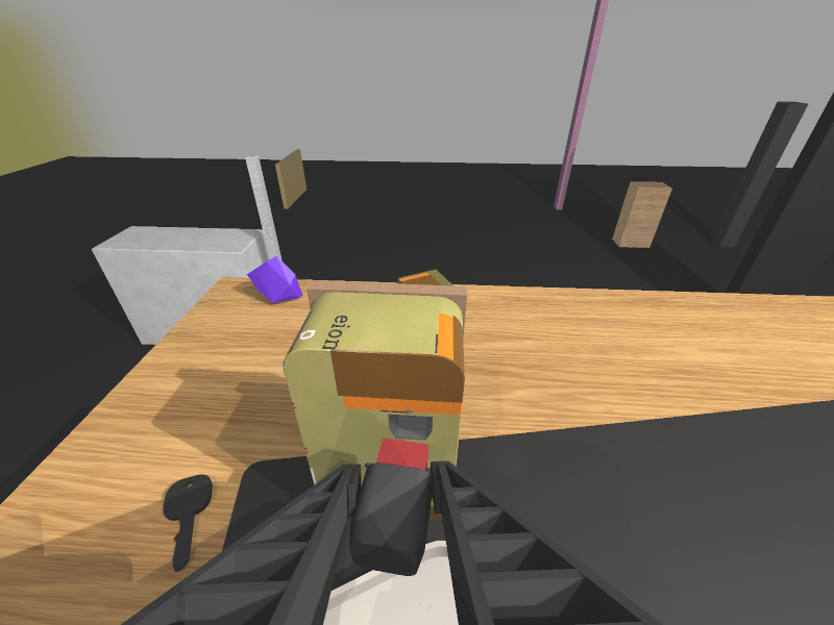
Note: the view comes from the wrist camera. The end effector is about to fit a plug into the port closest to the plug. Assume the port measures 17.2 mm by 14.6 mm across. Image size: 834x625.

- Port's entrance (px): (410, 427)
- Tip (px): (406, 452)
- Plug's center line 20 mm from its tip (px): (394, 505)
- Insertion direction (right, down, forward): [0.08, -0.57, 0.82]
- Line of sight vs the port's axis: 52°
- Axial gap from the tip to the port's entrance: 11.6 mm
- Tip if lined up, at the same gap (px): (407, 453)
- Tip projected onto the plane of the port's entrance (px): (409, 426)
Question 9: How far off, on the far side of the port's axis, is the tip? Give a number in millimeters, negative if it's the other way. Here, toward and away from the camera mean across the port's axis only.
-0.6
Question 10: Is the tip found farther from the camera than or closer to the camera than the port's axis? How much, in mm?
0.6 mm closer
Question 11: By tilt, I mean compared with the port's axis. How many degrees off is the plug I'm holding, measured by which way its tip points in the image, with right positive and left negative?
5°
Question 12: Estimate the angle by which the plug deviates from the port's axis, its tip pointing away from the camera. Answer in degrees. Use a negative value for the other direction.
-1
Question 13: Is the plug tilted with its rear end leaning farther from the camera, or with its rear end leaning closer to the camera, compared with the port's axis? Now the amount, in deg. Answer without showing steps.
1° farther
